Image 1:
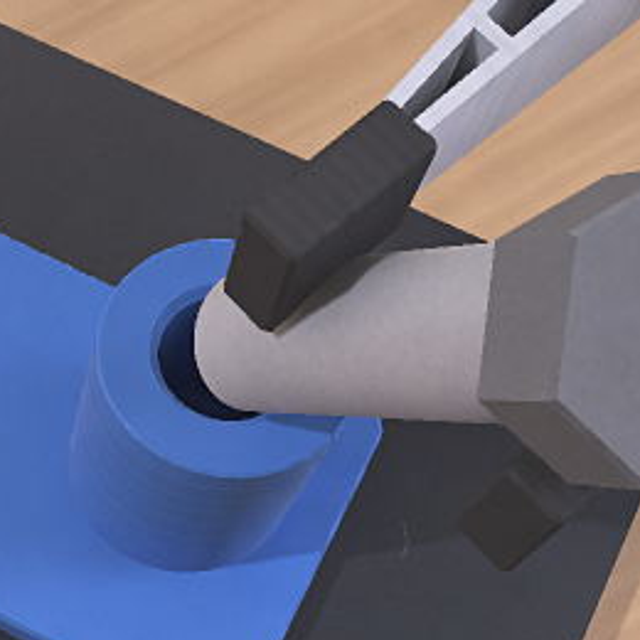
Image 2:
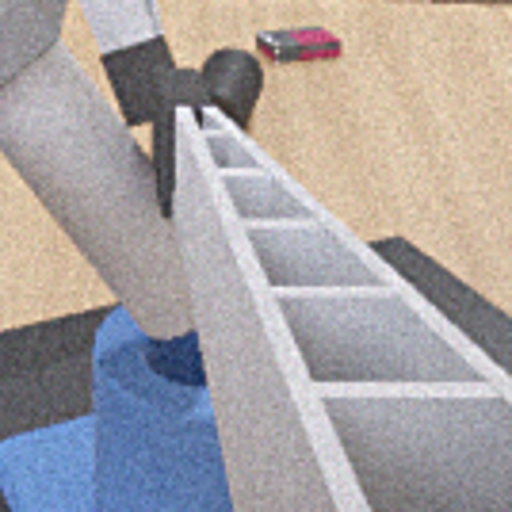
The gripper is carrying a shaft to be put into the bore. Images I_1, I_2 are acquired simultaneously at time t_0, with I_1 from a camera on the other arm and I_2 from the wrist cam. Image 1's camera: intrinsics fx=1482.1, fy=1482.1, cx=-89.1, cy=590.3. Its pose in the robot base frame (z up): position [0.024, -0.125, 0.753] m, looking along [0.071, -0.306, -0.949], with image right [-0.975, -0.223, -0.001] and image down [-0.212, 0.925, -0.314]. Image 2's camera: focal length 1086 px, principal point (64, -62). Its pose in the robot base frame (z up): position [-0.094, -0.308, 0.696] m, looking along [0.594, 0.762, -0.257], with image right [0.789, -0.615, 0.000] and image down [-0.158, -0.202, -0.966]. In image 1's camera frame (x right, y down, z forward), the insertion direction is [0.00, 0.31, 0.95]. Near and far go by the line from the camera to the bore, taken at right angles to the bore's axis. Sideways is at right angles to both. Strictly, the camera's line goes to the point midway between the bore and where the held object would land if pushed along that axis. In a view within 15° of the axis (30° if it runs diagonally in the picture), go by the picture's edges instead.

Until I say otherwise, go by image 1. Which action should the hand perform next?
Tilt the shaft's tail end 32° to the left and 15° away from the viewer, pivoting on its bottom. Move the shaft 0.9 mm to the left and 1.4 mm away from the viewer. Then push it straight in.
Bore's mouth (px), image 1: (229, 353)
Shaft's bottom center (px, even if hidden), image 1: (244, 339)
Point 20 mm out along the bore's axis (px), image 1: (268, 263)
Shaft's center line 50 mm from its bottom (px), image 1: (609, 331)
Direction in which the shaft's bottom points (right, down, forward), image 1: [-0.39, -0.14, 0.91]
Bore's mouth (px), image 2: (200, 346)
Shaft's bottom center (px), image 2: (191, 303)
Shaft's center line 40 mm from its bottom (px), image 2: (32, 97)
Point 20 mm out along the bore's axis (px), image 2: (205, 223)
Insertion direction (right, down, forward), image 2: [0.00, 0.97, 0.26]
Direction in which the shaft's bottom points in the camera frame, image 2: [0.57, 0.78, 0.24]
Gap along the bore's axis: 6.5 mm
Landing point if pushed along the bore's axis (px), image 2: (190, 343)
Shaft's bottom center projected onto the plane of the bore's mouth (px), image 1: (232, 366)
